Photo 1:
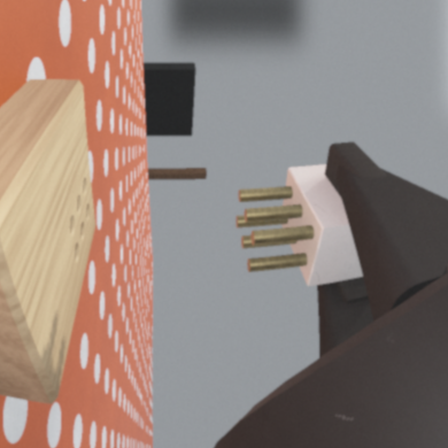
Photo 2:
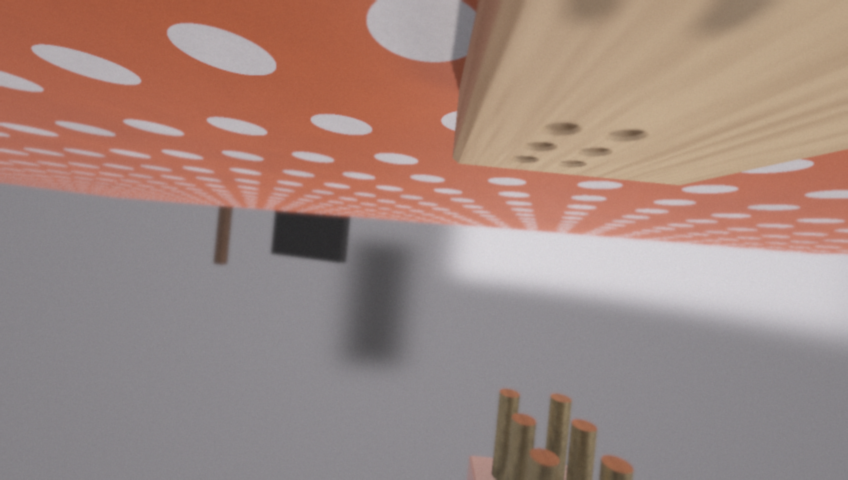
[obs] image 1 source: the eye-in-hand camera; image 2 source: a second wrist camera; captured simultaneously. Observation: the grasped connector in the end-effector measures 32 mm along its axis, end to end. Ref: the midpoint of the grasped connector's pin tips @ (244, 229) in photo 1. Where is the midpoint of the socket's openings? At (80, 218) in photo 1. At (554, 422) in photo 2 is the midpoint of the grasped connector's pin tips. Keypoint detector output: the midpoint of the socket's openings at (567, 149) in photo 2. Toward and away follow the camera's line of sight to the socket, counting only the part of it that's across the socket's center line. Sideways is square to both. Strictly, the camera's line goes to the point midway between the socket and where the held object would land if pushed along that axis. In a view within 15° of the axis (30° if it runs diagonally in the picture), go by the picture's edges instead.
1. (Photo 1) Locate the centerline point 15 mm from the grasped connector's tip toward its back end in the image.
(306, 223)

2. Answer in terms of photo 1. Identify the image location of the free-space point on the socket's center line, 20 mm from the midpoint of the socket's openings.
(166, 220)

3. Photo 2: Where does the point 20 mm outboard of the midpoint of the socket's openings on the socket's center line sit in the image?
(553, 286)

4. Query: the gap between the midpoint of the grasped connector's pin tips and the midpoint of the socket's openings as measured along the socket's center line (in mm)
37.5 mm

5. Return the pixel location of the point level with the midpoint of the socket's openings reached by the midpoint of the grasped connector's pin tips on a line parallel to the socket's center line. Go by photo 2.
(581, 140)

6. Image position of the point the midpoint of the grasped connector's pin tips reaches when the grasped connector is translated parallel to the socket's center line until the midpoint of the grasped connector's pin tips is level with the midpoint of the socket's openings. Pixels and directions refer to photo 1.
(77, 229)

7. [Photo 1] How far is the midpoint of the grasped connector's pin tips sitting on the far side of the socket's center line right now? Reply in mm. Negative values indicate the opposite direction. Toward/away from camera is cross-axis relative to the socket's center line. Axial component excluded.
-3.6

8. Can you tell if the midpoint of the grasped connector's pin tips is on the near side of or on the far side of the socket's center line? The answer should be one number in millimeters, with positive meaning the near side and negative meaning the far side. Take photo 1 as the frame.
3.6

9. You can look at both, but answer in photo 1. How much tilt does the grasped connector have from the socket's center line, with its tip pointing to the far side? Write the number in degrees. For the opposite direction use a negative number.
0.0

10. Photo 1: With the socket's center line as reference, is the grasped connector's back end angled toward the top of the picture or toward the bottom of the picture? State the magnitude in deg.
0.0 degrees
